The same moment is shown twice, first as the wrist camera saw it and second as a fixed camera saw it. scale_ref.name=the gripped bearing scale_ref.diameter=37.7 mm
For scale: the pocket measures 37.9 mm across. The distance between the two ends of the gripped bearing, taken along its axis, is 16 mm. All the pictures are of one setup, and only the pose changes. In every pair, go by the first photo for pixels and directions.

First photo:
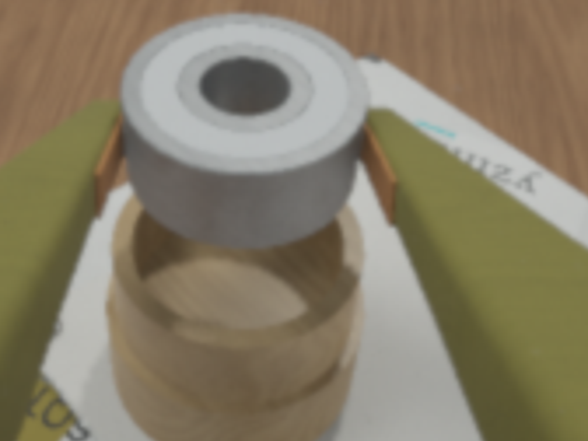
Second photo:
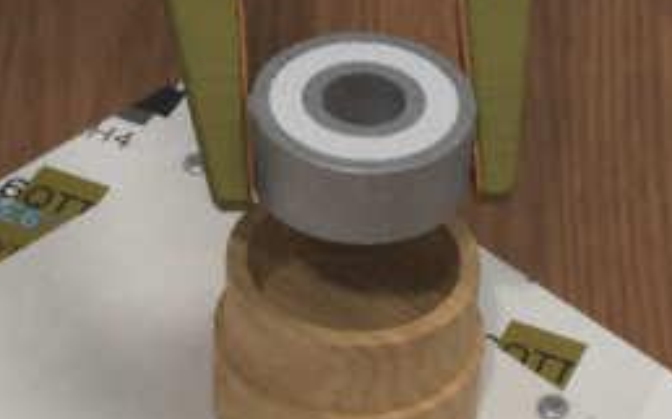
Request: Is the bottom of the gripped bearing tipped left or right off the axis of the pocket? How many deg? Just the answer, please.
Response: 0 degrees
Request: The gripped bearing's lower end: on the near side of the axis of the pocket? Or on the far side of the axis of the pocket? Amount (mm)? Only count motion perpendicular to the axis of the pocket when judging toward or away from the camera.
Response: 0.0 mm
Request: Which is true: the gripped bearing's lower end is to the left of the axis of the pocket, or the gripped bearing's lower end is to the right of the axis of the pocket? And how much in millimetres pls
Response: 0.0 mm
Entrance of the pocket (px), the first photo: (238, 239)
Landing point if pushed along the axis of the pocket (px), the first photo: (238, 239)
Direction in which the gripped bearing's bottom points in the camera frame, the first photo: [-0.03, 0.75, 0.66]

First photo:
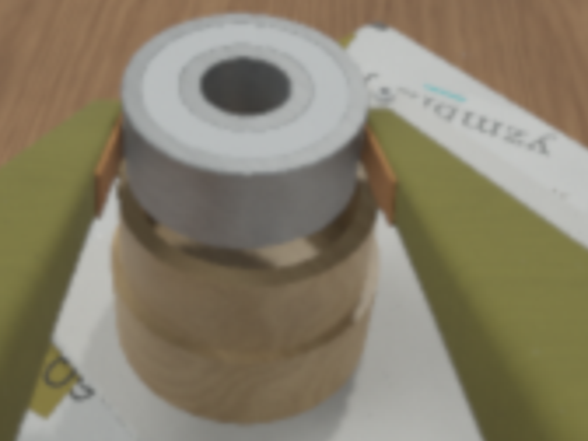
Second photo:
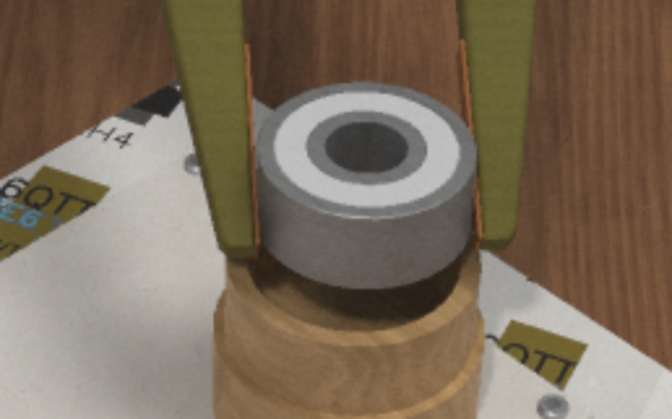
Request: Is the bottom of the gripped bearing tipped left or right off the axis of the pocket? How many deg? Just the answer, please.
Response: 1 degree left
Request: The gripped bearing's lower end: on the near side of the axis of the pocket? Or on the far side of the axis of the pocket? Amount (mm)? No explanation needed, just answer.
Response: 2.2 mm to the near side
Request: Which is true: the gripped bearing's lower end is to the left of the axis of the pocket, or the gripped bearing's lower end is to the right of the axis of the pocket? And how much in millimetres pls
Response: 1.4 mm left
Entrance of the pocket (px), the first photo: (249, 182)
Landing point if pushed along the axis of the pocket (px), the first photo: (240, 191)
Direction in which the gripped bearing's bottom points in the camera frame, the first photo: [-0.04, 0.75, 0.66]

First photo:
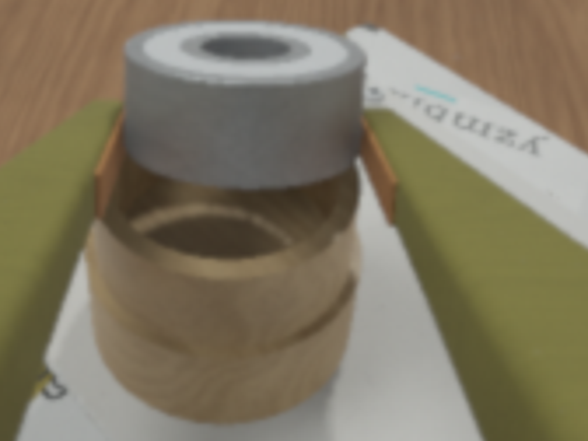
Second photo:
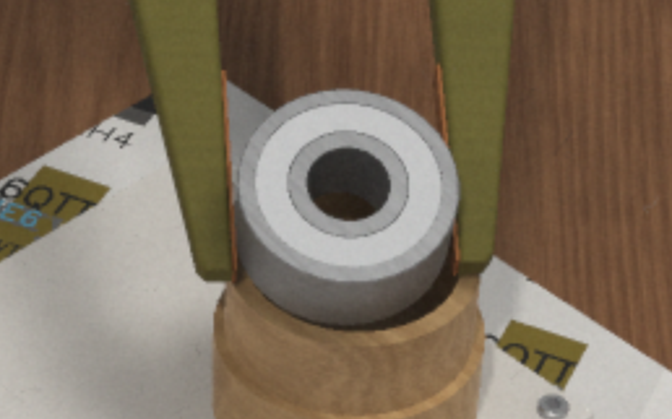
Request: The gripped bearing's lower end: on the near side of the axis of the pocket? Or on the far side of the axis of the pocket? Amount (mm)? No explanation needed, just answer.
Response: 0.1 mm to the far side
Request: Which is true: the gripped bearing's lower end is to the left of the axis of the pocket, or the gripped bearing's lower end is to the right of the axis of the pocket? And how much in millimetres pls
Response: 2.5 mm right
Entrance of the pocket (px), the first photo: (226, 174)
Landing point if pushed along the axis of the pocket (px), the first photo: (241, 174)
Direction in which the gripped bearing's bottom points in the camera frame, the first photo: [-0.03, 0.95, 0.32]

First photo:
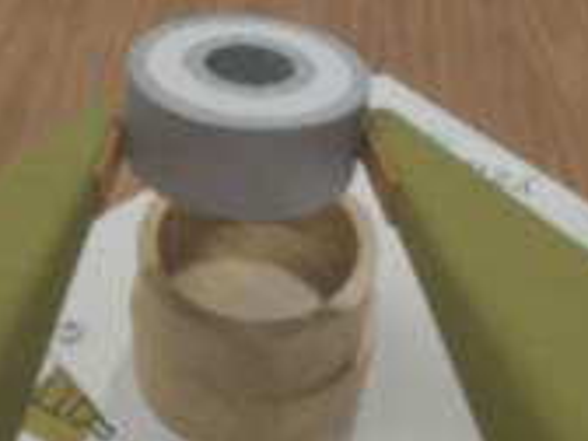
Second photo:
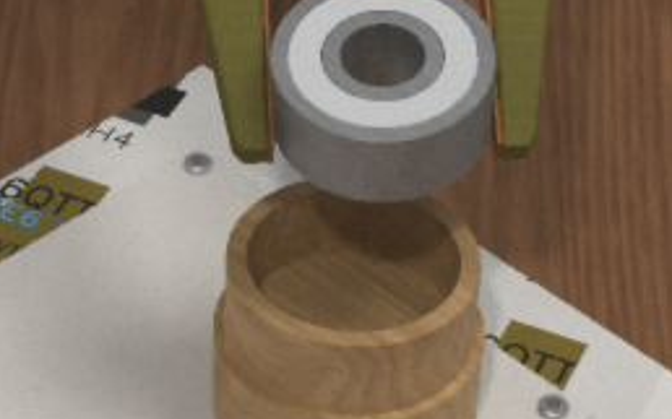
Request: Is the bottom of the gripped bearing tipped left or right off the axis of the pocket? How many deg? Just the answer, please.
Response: 3 degrees left
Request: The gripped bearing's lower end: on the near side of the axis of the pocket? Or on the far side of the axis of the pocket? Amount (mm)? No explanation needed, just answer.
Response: 6.1 mm to the near side
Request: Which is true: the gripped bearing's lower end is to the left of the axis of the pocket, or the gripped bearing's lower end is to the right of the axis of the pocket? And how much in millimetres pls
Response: 3.7 mm left
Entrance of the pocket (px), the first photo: (258, 237)
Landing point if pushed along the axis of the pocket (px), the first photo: (236, 261)
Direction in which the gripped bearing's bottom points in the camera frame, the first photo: [-0.09, 0.87, 0.49]
